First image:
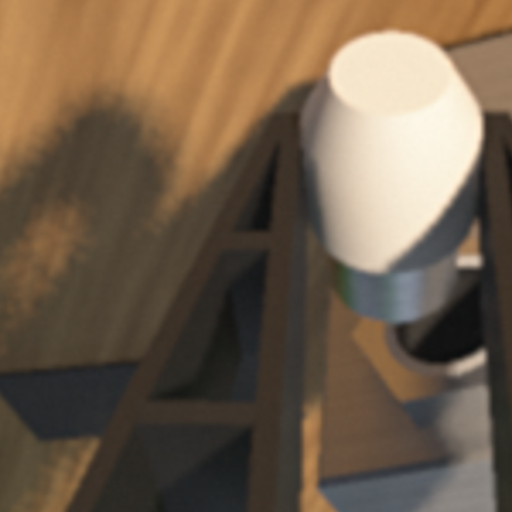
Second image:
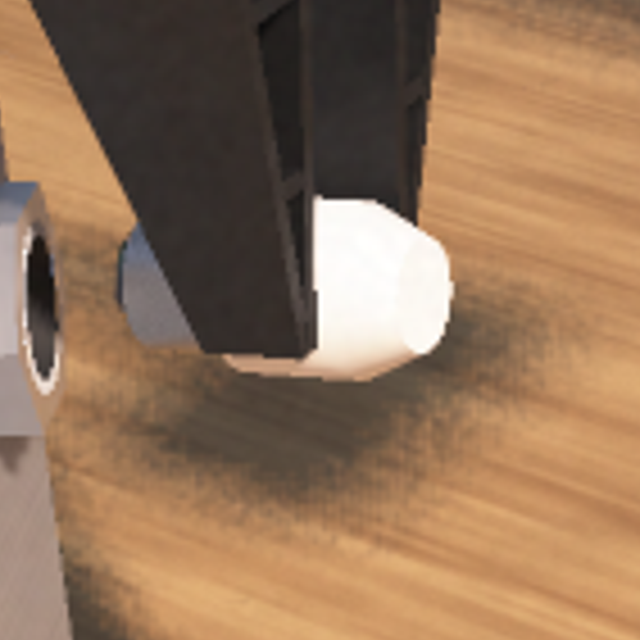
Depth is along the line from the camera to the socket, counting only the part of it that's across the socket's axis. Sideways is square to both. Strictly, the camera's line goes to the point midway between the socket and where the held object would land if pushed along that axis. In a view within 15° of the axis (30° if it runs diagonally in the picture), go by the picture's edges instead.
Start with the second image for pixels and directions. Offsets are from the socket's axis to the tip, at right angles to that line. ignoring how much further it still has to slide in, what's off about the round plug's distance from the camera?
it's too far
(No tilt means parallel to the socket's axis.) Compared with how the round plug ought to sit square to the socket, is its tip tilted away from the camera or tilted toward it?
Away from the camera
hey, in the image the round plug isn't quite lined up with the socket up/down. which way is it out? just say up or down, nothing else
up
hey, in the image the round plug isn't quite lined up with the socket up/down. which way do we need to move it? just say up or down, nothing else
down
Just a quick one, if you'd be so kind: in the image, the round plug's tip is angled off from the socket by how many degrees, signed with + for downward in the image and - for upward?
-5°
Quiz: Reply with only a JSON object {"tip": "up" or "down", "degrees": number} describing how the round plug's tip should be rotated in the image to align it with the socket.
{"tip": "down", "degrees": 5}
